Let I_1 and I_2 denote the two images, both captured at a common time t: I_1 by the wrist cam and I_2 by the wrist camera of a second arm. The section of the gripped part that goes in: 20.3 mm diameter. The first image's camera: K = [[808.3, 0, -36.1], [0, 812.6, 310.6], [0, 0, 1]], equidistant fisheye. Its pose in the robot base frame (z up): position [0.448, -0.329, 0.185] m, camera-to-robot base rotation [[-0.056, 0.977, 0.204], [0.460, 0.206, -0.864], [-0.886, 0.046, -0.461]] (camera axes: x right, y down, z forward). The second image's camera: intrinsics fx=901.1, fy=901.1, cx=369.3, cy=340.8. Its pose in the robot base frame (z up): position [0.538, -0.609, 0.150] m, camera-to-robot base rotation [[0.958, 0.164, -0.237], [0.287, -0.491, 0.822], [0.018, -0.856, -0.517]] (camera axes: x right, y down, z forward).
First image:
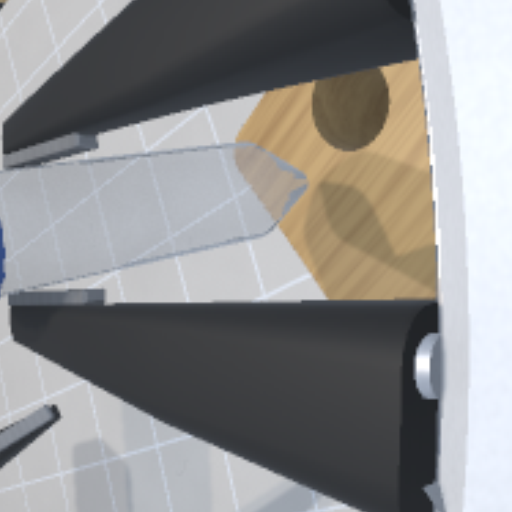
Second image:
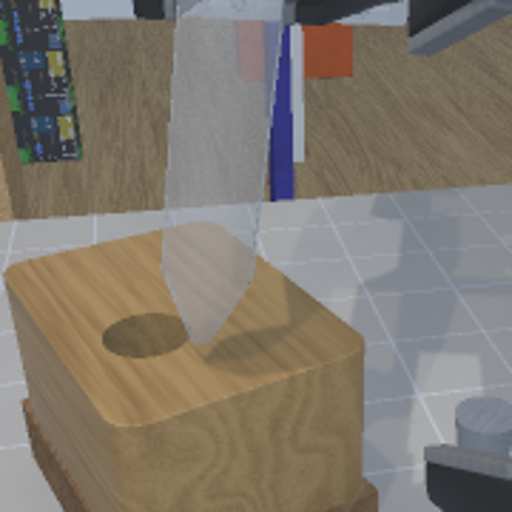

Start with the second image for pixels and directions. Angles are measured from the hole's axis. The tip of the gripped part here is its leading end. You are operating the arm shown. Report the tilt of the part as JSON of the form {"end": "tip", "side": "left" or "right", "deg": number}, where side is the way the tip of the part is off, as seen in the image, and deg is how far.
{"end": "tip", "side": "left", "deg": 8.5}
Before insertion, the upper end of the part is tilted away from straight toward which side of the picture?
Right
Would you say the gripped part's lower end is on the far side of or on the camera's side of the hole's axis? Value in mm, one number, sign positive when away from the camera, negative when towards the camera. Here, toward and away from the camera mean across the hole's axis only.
-16.1
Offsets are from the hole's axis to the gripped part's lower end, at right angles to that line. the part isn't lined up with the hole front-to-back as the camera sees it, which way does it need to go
back, away from the camera
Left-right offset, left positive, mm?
-12.6 mm
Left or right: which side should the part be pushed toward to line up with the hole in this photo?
left
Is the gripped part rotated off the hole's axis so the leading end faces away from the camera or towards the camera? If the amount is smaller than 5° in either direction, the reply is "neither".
neither
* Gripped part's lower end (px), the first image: (299, 182)
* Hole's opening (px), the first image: (349, 102)
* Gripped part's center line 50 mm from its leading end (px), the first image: (135, 209)
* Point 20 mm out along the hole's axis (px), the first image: (294, 89)
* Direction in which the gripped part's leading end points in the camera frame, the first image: [0.87, -0.20, 0.46]
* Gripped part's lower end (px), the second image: (201, 338)
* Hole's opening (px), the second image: (147, 334)
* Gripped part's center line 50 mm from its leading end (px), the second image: (219, 135)
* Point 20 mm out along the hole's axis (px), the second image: (138, 262)
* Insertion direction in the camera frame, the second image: [-0.02, 0.86, 0.52]
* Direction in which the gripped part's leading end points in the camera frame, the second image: [-0.17, 0.84, 0.52]
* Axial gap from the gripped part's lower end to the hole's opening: 6.7 mm
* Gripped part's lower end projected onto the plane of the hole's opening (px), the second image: (203, 362)
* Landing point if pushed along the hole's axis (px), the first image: (317, 184)
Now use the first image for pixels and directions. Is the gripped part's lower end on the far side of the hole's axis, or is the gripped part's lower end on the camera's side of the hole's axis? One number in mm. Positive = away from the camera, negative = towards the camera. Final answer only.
6.3
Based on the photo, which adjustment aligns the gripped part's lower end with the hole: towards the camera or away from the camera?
Towards
